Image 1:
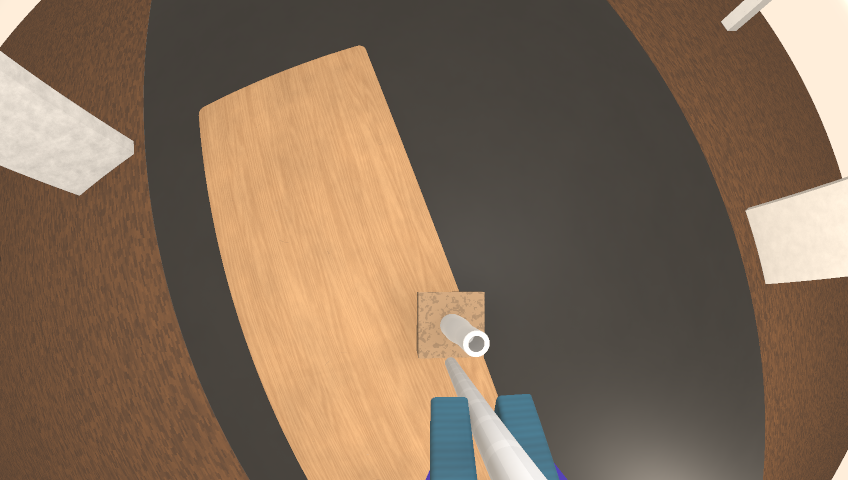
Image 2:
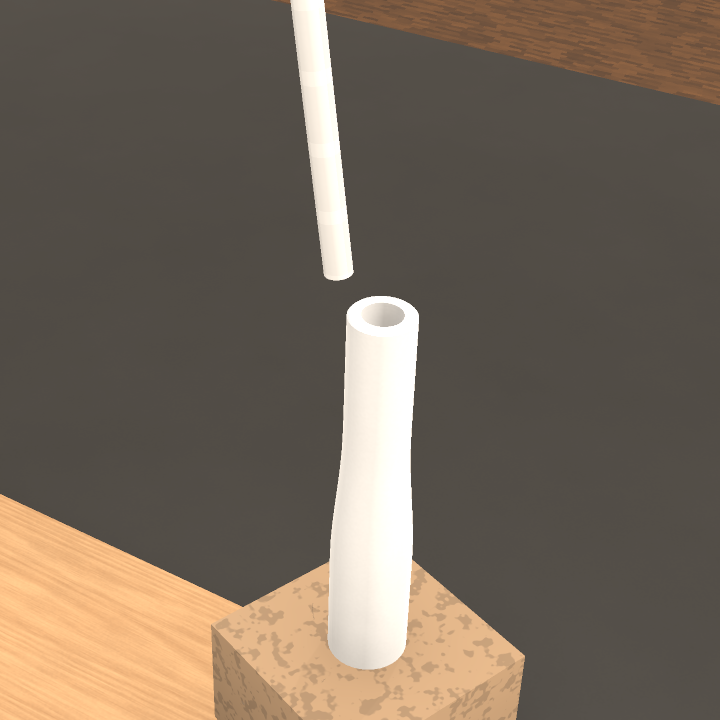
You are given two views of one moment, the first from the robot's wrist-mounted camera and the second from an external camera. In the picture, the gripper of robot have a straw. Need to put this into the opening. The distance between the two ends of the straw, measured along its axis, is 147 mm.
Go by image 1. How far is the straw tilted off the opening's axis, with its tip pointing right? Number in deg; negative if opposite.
4

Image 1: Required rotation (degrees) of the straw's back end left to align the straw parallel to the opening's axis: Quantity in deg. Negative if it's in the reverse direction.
-4

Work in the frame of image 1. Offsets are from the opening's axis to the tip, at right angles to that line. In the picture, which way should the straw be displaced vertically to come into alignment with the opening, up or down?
Up

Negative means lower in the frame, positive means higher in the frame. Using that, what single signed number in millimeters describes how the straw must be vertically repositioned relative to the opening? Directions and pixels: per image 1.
+5.8 mm

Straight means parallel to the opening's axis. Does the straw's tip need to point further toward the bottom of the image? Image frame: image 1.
No

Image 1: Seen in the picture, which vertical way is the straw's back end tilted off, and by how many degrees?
Up, 6°
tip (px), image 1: (450, 362)
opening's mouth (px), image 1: (476, 343)
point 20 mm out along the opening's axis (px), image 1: (485, 350)
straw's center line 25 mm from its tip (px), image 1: (454, 369)
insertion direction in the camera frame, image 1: [-0.07, 0.15, 0.99]
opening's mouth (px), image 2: (382, 314)
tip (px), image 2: (338, 272)
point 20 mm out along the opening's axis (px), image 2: (387, 231)
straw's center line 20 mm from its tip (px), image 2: (327, 178)
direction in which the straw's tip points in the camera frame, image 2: [0.09, 0.83, 0.55]
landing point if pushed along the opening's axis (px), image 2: (336, 355)
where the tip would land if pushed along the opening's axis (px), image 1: (445, 355)
